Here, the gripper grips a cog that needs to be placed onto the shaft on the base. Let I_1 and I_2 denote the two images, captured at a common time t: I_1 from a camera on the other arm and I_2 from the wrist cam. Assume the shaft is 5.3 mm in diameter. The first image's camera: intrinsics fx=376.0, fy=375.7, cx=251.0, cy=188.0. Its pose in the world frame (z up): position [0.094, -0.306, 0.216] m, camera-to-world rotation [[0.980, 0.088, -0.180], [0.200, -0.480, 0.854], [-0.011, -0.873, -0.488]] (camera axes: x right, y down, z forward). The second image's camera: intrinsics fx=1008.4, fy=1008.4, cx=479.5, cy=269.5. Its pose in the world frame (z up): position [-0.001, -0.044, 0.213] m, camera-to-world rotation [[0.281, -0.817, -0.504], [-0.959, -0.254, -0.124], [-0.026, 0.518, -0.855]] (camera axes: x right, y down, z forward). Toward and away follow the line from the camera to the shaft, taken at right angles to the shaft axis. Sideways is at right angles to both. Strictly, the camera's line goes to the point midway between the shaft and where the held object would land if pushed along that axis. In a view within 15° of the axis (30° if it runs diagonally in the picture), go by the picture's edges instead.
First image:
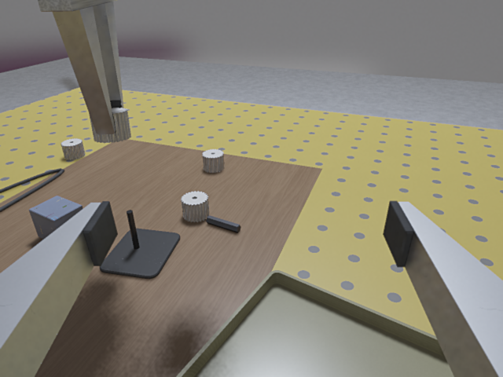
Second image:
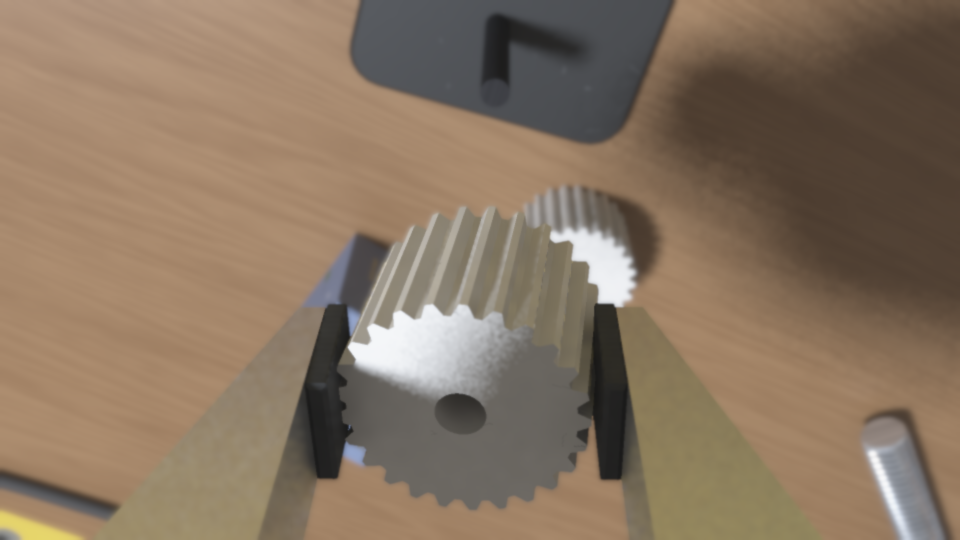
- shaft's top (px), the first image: (129, 211)
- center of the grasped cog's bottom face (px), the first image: (113, 138)
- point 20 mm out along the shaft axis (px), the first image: (125, 191)
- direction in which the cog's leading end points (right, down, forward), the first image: [0.02, 0.92, 0.38]
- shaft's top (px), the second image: (494, 93)
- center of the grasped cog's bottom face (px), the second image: (488, 305)
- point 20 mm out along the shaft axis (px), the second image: (493, 138)
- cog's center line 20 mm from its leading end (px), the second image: (461, 408)
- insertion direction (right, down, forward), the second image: [0.03, -0.52, 0.85]
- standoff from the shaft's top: 67.1 mm
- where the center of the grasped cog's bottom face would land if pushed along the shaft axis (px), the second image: (495, 100)
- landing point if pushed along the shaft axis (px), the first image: (127, 211)
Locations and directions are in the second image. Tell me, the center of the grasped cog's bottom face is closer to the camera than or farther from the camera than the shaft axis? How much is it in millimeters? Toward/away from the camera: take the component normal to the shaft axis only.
farther, 1.3 mm
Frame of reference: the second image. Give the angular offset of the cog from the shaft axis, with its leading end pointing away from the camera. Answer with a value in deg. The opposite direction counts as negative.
0
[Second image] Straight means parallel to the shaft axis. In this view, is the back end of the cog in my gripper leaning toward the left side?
Yes
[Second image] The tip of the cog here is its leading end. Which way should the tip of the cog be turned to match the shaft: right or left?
Left
